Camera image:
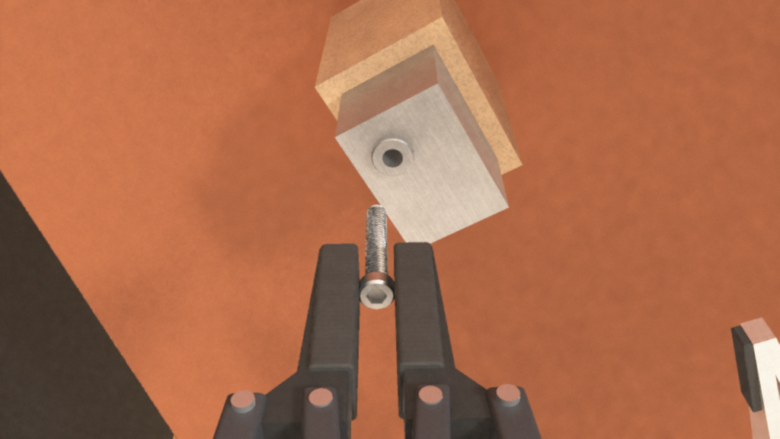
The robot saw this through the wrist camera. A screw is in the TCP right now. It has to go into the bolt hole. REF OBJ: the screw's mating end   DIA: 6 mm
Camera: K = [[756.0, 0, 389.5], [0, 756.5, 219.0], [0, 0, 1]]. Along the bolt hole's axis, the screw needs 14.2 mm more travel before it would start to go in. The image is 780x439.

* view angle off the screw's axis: 32 degrees

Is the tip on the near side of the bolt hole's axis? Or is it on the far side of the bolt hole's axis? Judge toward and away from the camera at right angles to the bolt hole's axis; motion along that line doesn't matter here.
far side

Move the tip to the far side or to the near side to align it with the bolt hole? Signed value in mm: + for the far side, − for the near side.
-10.5
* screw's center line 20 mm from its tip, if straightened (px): (374, 252)
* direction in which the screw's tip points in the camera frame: [-0.02, -0.54, 0.84]

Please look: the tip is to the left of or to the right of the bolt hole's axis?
left

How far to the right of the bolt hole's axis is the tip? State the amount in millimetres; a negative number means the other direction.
-4.3
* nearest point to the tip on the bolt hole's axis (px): (392, 182)
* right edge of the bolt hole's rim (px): (403, 158)
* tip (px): (376, 212)
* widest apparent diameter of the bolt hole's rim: 21 px
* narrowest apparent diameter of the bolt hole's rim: 18 px
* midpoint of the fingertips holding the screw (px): (376, 268)
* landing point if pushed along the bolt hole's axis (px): (377, 188)
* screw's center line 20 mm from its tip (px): (376, 252)
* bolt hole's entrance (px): (392, 158)

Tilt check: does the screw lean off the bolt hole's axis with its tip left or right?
left

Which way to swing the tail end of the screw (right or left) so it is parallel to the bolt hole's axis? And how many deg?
2 degrees left
